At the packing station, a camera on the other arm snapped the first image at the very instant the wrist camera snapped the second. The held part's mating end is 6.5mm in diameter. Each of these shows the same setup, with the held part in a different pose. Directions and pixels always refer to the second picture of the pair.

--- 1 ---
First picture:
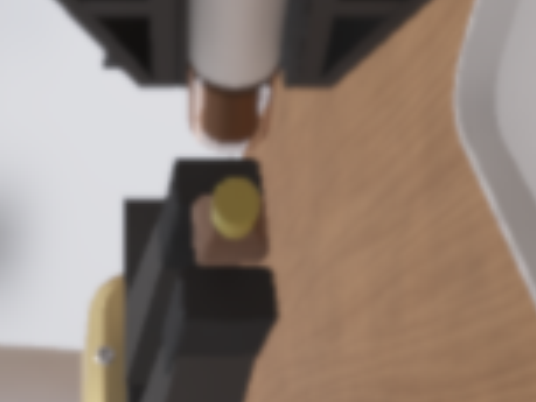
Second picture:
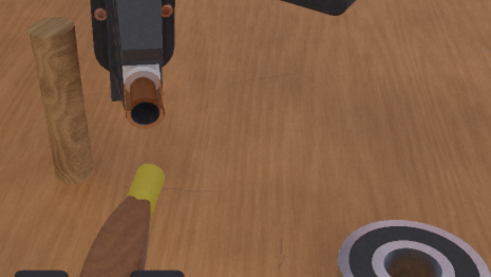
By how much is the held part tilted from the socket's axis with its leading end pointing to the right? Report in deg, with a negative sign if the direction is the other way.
19

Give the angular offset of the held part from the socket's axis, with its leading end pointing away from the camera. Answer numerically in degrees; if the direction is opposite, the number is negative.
0

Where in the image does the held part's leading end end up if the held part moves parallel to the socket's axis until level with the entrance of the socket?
(146, 118)

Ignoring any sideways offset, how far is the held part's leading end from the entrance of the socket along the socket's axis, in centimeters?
1.97 cm

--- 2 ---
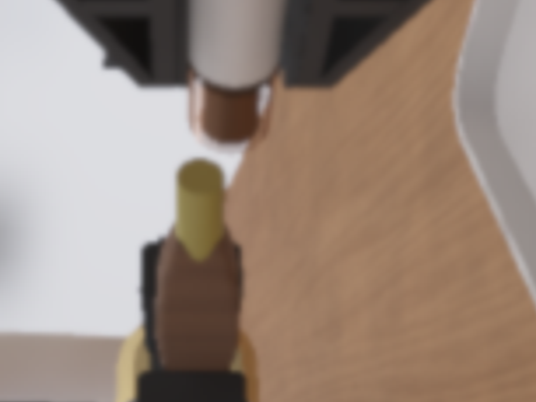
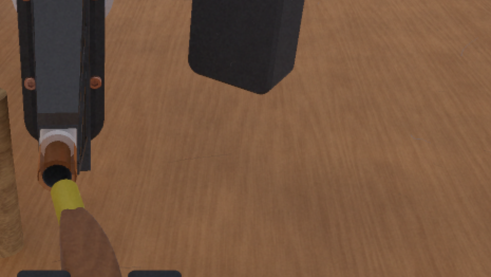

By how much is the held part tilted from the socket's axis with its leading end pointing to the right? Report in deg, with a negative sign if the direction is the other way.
-11

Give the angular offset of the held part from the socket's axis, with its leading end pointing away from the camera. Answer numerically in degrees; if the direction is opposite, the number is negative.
1

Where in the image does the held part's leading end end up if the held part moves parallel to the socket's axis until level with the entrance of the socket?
(64, 165)

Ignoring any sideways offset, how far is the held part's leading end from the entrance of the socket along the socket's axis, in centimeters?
0.98 cm

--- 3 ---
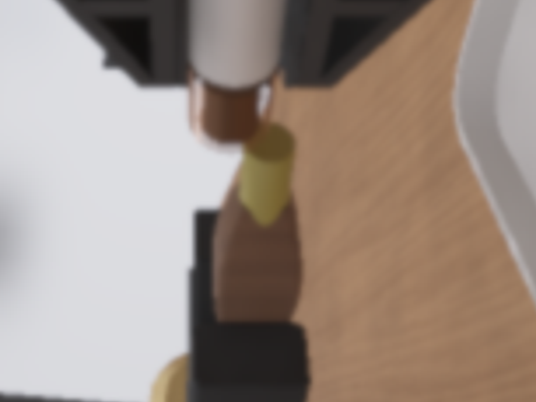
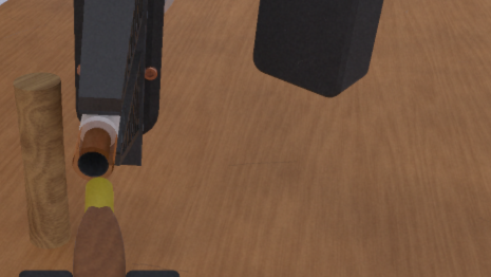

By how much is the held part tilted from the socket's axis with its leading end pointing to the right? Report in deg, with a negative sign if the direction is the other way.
-5

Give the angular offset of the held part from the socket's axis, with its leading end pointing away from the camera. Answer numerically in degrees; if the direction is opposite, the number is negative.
1

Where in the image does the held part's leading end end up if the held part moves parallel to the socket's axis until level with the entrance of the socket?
(100, 181)

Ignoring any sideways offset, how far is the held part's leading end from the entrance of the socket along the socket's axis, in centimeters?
0.23 cm

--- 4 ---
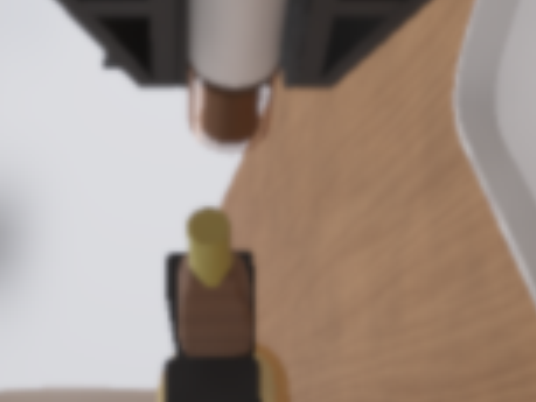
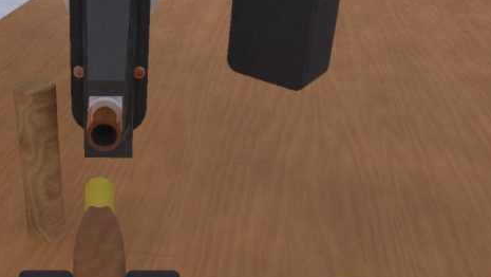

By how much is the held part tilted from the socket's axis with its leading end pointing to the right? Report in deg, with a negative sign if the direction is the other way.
-2

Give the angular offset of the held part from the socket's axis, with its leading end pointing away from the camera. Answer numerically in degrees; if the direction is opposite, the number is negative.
-3

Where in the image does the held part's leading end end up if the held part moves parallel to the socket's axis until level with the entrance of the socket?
(102, 129)

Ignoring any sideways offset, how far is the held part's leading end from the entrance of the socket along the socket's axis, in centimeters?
2.79 cm
